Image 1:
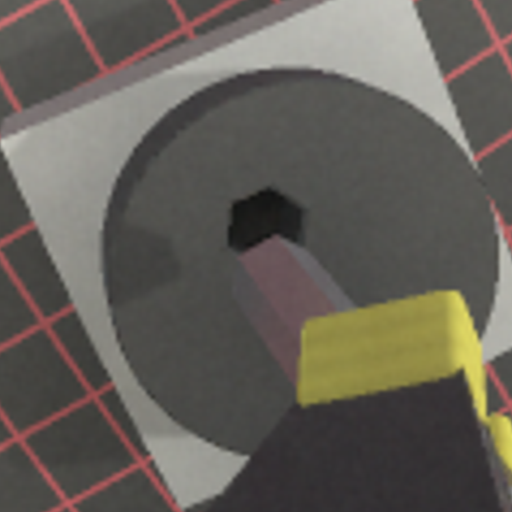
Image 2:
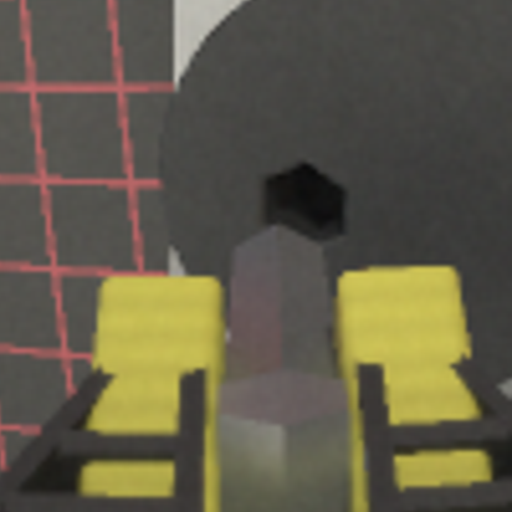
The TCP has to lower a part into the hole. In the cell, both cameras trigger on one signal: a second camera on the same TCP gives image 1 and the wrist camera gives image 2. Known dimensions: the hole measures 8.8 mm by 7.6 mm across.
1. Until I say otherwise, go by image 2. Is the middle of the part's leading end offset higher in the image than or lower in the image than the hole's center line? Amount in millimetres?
lower, 2.3 mm
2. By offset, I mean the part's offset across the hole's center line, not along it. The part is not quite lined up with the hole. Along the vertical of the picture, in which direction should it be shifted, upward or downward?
Upward
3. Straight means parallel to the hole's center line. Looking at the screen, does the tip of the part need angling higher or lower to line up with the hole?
Higher
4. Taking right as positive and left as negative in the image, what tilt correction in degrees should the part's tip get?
18.3°
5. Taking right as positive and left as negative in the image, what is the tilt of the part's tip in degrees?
-18.3°
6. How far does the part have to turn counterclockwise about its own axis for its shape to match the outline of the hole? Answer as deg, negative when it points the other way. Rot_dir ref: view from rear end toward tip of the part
-4.0
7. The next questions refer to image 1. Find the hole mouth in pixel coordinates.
(265,228)
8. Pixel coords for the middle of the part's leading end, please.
(268,270)
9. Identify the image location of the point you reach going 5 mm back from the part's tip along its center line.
(289,297)
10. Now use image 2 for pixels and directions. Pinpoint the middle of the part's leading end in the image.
(278,268)
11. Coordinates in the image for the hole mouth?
(302,209)
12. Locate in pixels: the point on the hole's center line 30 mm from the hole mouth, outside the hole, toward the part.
(179,332)
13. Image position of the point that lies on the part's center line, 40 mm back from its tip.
(285,479)
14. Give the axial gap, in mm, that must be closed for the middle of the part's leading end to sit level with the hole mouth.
9.6 mm
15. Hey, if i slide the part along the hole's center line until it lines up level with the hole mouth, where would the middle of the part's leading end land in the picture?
(310,232)
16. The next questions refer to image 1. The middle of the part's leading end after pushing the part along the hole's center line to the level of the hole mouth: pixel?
(249,245)
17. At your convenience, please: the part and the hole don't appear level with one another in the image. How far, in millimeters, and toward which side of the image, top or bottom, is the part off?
Toward the bottom, 1.7 mm
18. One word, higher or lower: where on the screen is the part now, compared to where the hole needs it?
lower
